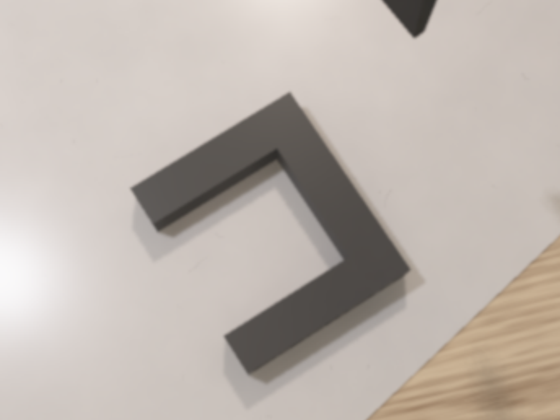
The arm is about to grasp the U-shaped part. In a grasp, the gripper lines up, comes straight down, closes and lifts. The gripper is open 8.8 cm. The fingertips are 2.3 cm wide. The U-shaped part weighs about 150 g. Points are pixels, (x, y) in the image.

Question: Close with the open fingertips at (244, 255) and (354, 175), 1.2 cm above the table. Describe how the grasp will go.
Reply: It's held firmly, and lifts cleanly.
